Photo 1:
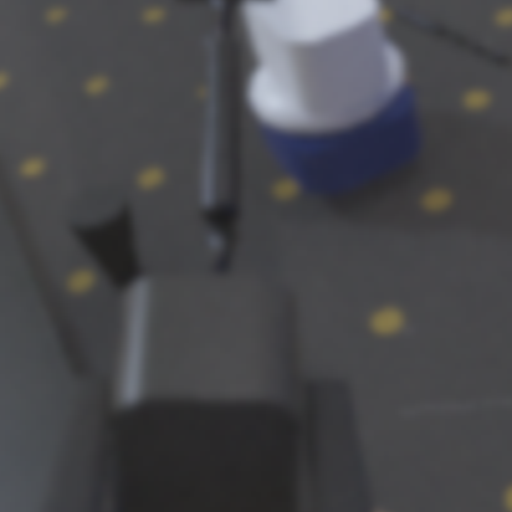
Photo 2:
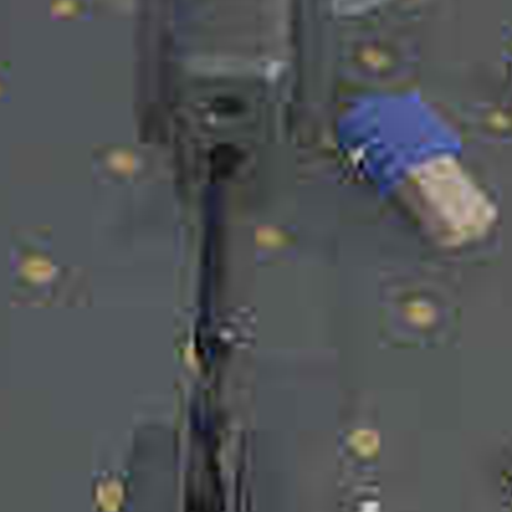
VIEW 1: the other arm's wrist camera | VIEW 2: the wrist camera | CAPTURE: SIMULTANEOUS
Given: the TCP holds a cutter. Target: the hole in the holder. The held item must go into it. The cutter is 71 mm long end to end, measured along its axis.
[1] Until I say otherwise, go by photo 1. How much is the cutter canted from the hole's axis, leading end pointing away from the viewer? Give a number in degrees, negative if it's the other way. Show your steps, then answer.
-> Leading end at (220, 217)
30 mm back along its center line: (224, 56)
If it were straight, that would be at (225, 81)
The difference has a component of 26.4 px toward the viewer
At about 5.73 px/mm, that's 26.4 / 5.73 = 4.6 mm
Its back end leans asin(4.6 / 30) = 9° that way, so its leading end points away from the viewer
Final answer: 9
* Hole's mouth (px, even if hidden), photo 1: (217, 319)
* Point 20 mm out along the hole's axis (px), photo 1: (221, 205)
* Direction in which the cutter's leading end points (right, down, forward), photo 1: [0.00, 0.68, -0.74]
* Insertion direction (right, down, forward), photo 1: [-0.01, 0.56, -0.83]
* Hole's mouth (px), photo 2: (224, 109)
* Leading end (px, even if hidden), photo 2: (221, 190)
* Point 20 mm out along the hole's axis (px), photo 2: (220, 203)
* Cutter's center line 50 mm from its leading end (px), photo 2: (208, 457)
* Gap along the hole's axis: 17.5 mm
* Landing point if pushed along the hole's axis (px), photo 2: (224, 109)
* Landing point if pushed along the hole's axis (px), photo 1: (216, 319)
